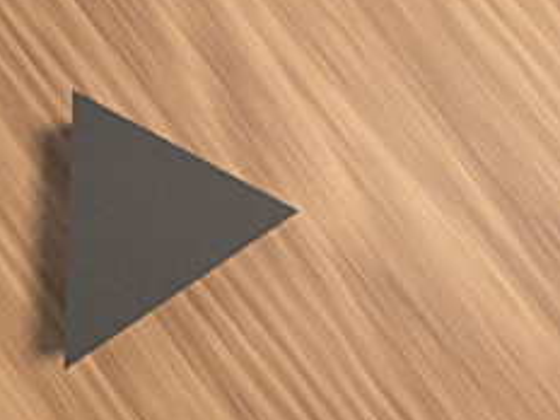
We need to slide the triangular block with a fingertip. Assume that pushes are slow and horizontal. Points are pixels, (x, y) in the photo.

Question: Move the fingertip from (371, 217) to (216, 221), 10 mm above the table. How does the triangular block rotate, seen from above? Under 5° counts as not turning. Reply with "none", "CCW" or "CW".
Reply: none
